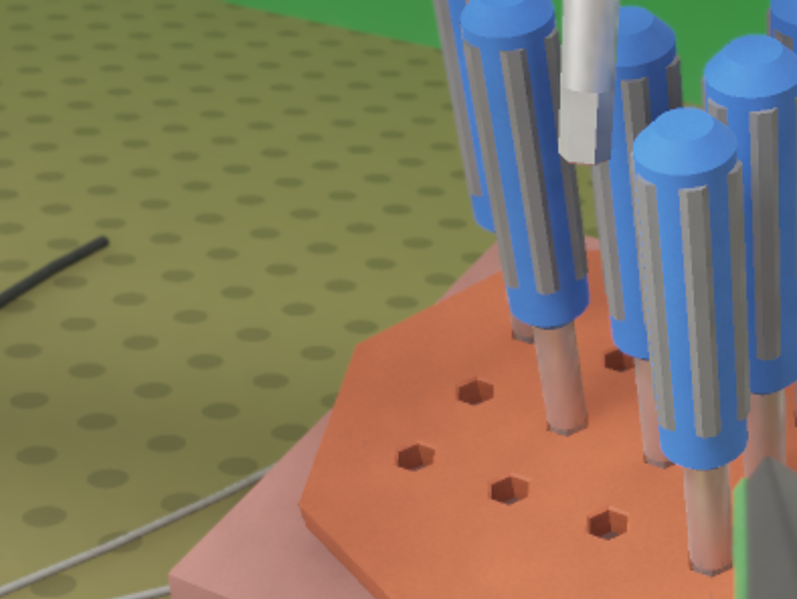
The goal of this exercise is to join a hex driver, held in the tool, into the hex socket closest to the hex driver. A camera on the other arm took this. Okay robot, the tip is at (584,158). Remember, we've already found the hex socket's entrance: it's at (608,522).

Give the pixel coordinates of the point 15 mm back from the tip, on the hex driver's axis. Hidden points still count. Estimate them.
(589,45)
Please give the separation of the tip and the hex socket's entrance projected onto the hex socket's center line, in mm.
71.9 mm
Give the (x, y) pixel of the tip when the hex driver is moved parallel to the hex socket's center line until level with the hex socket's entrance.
(628,530)
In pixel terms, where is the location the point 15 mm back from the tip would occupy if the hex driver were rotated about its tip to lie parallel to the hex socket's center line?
(572,56)
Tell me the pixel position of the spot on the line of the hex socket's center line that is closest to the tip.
(558,151)
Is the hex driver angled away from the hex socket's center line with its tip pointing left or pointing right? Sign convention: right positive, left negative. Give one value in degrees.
-10
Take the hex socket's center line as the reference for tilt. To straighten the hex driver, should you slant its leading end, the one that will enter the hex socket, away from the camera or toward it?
away
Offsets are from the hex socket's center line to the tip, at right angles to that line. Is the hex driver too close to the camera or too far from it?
Too close
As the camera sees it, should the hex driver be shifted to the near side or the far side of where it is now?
the far side
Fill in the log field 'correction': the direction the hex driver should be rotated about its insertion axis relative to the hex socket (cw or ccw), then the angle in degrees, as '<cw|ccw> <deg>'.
cw 23
